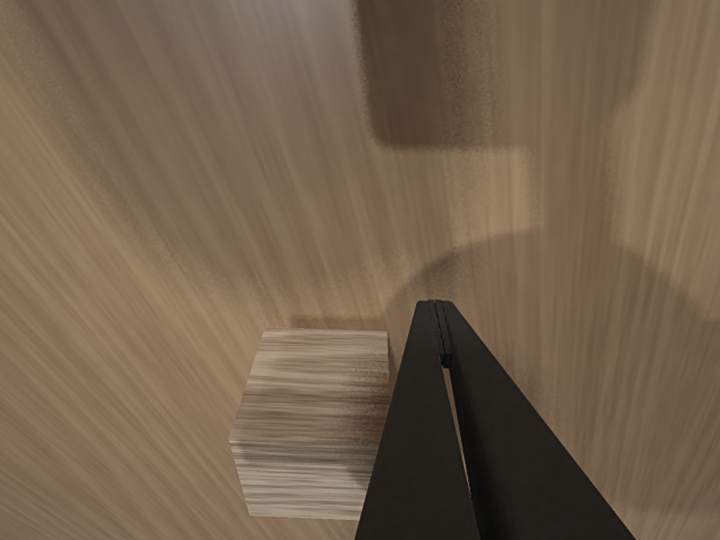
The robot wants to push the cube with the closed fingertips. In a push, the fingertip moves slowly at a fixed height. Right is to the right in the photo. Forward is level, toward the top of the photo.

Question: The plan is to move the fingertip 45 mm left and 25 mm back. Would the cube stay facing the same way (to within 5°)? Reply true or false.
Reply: false

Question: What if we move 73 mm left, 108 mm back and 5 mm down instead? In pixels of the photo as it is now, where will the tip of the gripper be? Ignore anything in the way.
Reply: [234, 491]

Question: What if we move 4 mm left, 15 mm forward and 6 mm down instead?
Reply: [419, 244]

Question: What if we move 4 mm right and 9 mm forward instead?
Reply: [454, 279]

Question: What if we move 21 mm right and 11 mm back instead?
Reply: [505, 338]
